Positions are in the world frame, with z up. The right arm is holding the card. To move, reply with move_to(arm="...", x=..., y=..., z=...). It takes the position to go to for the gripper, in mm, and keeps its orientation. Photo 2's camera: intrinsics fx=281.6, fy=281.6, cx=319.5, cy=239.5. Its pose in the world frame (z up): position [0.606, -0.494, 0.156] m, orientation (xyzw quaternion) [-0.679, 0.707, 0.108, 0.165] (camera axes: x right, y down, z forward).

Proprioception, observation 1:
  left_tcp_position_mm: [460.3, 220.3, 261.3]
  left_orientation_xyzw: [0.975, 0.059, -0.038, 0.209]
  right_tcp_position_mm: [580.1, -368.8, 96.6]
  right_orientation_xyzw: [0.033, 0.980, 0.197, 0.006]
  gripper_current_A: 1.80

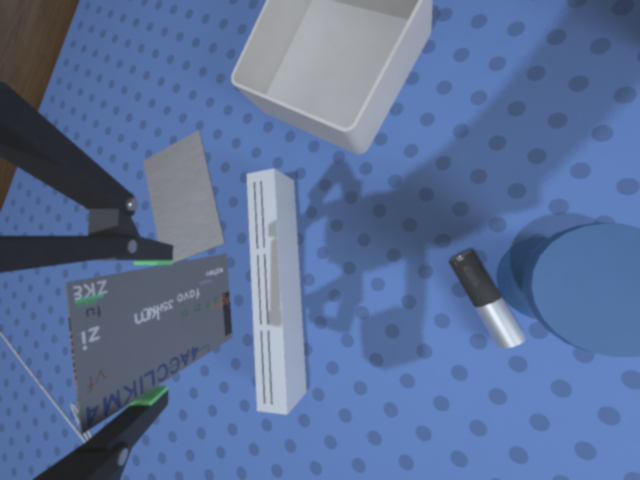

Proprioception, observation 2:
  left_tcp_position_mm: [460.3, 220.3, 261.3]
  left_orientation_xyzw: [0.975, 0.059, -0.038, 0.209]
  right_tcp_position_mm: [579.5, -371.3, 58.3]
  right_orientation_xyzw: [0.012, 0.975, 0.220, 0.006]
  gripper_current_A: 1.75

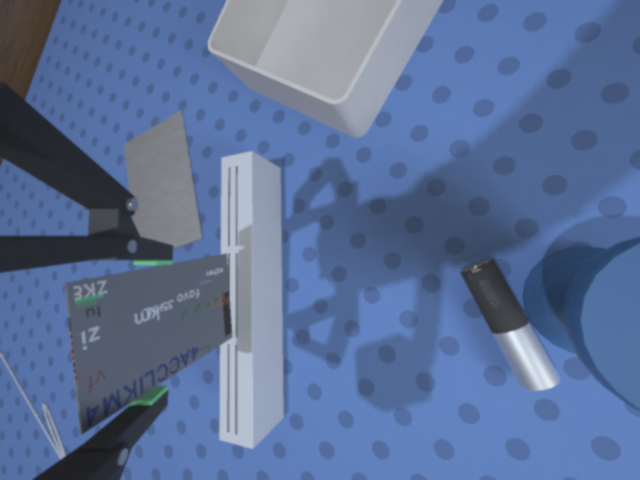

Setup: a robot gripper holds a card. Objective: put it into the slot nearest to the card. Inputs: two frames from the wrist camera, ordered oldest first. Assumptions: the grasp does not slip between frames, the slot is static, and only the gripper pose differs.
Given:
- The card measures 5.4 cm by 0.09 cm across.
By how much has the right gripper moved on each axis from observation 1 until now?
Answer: [-0.6, -2.5, -38.3]
